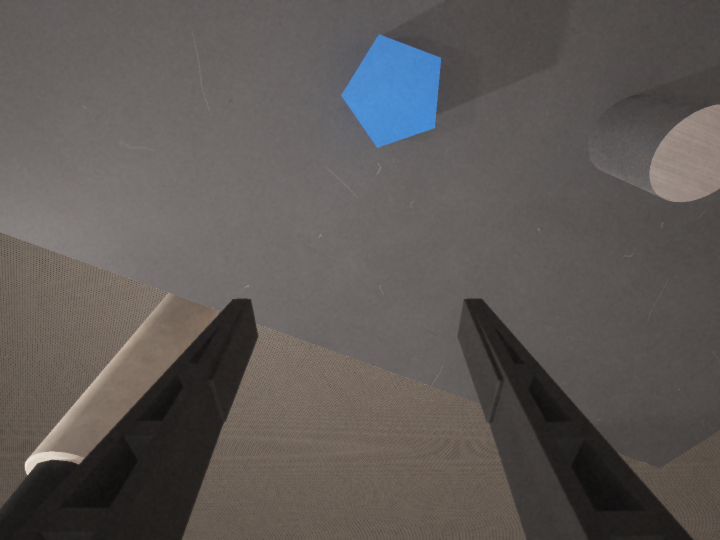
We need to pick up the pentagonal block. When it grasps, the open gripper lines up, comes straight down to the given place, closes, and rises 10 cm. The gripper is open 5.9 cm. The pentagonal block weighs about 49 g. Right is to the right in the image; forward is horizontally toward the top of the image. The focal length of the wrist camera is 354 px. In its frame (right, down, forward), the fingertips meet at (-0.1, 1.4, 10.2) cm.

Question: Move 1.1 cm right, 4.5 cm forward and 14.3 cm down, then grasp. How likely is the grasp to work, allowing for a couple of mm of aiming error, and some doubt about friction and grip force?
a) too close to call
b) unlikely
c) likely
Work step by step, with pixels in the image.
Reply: Open fingertips: (329, 101) and (432, 100)
Their height above the table: 0.5 cm
Way in: clear.
The fingers overlap it by 2.7 cm from their tips.
Width at the pads: 4.7 cm
Once gripped, the pads press on it head-on.
Weight: about 49 g
Center of mass: (392, 92), 0.6 cm horizontally from the middle of where it's gripped
The pads can hold that.
Answer: c

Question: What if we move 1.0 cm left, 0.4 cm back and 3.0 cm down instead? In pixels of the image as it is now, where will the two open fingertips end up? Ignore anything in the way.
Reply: (250, 274) and (410, 274)

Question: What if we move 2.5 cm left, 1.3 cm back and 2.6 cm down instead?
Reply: (210, 302) and (369, 302)
